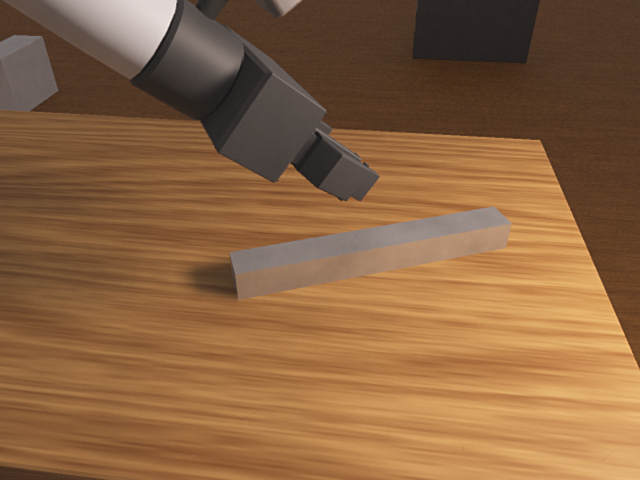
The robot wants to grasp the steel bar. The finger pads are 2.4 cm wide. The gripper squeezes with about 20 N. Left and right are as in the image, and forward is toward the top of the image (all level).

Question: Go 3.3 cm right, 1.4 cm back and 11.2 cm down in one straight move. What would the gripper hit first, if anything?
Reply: The steel bar
